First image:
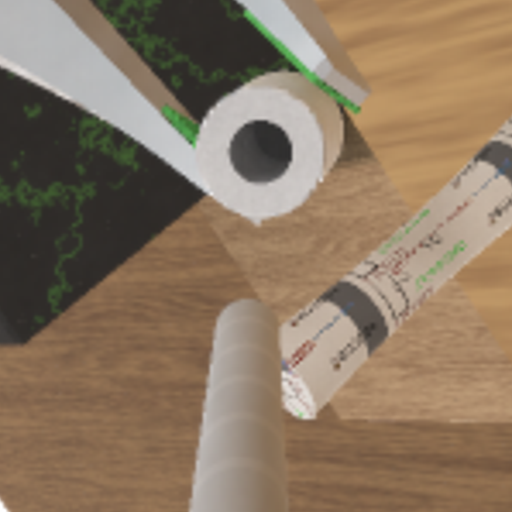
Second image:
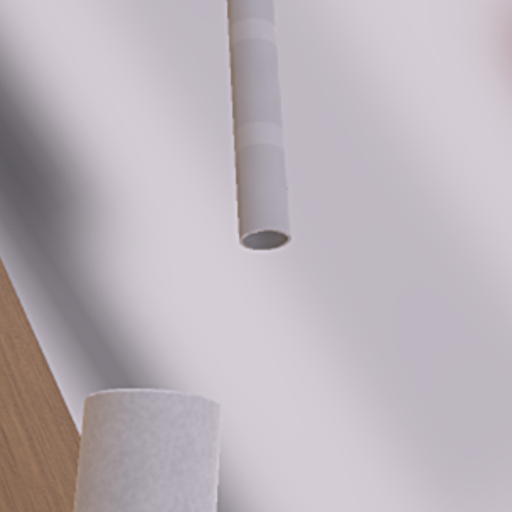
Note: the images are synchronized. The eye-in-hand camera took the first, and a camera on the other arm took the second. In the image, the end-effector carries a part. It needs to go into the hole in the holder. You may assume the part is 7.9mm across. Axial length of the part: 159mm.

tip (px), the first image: (247, 331)
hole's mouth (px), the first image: (260, 151)
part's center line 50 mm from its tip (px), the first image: (244, 408)
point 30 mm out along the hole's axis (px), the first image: (232, 177)
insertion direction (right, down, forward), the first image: [0.06, 0.03, 1.00]
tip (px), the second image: (265, 240)
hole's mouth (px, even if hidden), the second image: (153, 401)
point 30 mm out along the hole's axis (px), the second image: (169, 188)
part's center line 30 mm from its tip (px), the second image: (254, 71)
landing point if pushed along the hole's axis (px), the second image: (257, 423)
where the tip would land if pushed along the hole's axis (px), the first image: (272, 294)
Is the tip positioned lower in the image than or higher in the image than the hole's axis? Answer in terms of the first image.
lower
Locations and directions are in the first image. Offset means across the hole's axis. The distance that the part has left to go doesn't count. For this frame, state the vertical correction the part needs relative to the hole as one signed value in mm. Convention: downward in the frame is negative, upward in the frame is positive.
+19.2 mm
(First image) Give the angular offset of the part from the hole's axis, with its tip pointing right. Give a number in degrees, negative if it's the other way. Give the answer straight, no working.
-6.5
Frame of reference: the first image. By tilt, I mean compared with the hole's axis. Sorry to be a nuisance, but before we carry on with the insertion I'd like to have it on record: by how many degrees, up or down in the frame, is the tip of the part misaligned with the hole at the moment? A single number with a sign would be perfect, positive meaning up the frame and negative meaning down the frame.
-1.6°
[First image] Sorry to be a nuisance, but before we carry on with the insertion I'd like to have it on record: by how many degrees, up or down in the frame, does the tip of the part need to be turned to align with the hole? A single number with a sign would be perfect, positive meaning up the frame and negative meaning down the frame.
+1.6°
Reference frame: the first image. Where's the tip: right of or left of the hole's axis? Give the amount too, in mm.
right, 1.6 mm
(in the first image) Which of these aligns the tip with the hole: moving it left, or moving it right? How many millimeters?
left, 1.6 mm
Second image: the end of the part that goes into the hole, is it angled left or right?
right
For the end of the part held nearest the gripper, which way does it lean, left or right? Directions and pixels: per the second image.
left
